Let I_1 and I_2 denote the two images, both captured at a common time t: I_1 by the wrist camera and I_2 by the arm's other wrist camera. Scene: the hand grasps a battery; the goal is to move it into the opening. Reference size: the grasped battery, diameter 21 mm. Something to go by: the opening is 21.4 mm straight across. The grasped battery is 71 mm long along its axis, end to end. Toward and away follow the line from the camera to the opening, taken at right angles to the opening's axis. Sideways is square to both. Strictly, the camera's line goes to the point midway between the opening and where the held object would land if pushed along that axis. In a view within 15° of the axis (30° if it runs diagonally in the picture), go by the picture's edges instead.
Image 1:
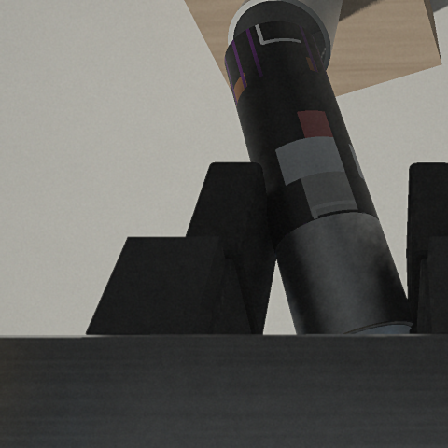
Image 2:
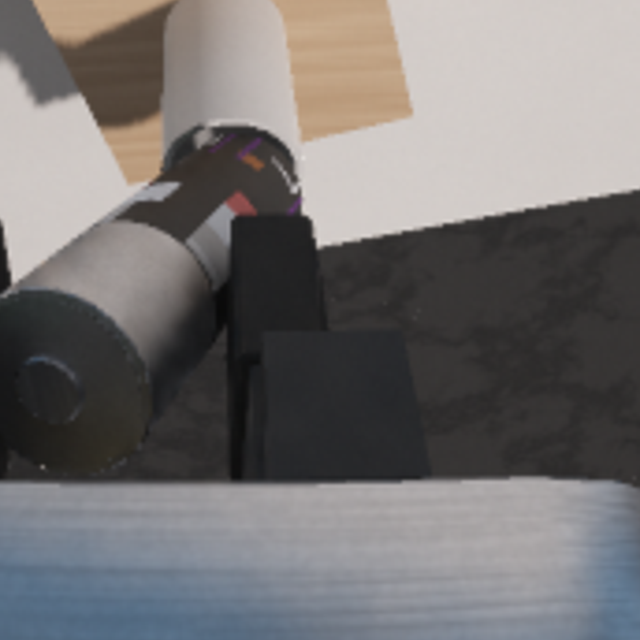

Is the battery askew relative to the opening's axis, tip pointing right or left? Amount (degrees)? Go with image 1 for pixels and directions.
Left, 29 deg
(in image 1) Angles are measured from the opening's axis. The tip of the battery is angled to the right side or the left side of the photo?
It is angled to the left side.
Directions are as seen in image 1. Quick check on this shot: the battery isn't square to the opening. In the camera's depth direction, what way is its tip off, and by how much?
Toward the camera, 16°
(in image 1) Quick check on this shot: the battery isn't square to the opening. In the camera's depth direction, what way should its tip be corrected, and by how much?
Away from the camera, 16°
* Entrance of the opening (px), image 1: (279, 47)
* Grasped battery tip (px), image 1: (271, 55)
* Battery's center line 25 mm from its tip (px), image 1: (298, 144)
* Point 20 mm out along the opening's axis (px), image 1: (265, 82)
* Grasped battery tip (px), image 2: (240, 196)
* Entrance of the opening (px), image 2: (232, 173)
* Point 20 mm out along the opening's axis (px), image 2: (237, 261)
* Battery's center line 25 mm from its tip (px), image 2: (192, 244)
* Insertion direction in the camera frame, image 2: [-0.02, -0.77, 0.64]
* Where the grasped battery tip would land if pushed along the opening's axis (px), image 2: (238, 173)
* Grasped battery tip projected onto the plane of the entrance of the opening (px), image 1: (275, 46)
